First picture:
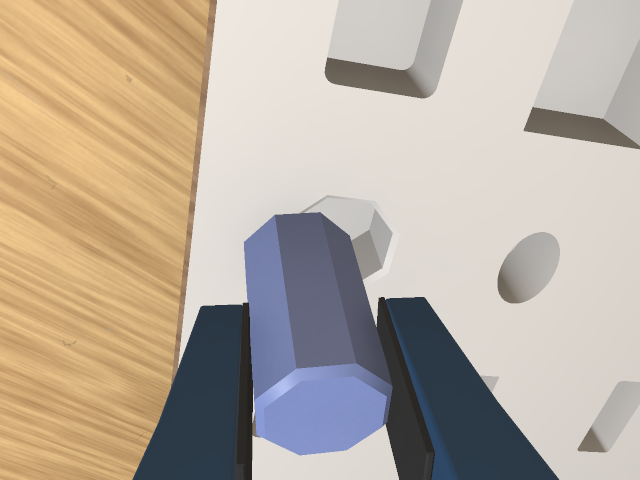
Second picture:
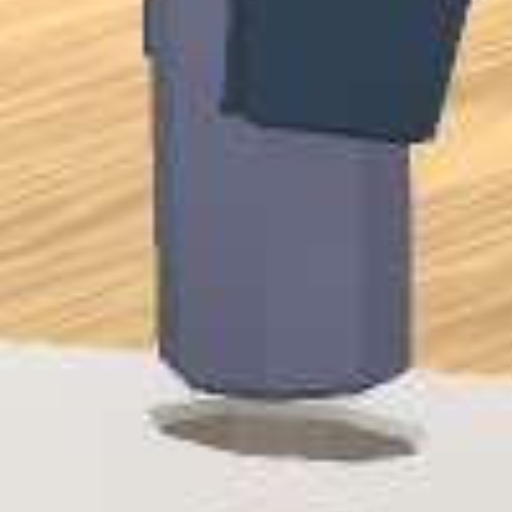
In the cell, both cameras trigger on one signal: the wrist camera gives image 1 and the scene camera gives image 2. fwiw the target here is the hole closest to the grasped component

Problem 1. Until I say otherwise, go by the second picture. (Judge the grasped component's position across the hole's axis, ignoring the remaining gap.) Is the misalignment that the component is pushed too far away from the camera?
Yes
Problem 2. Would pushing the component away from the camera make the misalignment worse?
Yes
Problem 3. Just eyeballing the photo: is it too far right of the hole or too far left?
It's too far left.
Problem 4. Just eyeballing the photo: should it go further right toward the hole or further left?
It should go further right.
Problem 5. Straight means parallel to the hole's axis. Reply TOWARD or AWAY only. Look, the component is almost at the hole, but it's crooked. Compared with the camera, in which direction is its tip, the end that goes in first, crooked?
AWAY
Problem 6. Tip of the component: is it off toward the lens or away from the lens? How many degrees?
Away from the lens, 3.3°
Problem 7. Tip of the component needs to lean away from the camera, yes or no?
No
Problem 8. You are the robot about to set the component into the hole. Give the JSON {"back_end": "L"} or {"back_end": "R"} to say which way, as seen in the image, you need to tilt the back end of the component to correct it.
{"back_end": "R"}
